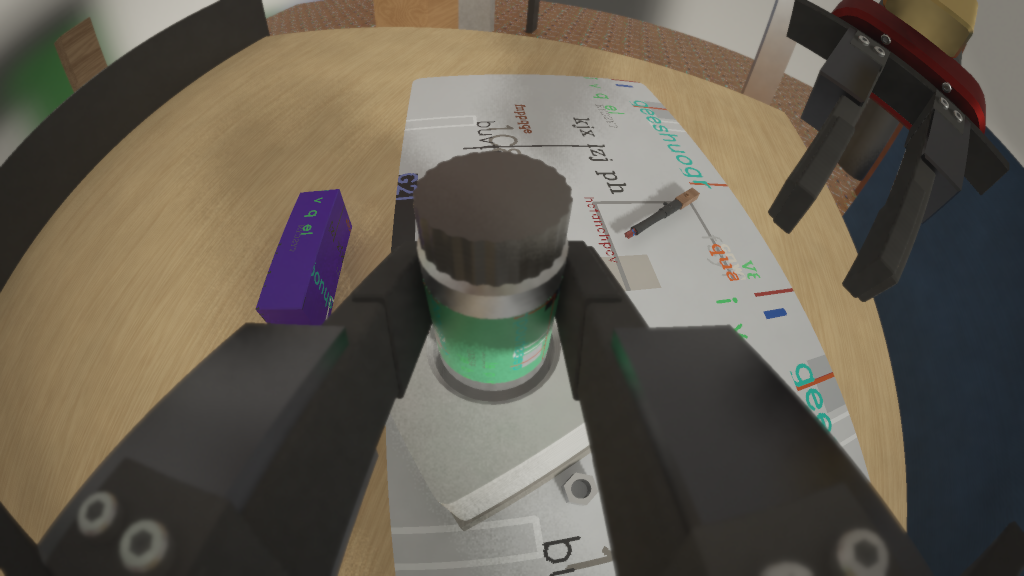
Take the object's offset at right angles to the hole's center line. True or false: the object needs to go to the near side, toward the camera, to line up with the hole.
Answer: False
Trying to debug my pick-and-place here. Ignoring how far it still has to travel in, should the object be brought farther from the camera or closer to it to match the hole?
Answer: Farther
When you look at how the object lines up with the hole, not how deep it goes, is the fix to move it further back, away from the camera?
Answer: Yes
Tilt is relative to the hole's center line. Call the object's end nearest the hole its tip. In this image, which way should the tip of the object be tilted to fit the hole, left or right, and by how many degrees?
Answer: Right, 2 degrees
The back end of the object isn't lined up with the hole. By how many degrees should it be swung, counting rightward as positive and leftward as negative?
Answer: -2°
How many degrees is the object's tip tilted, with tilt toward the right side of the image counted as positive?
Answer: -2°
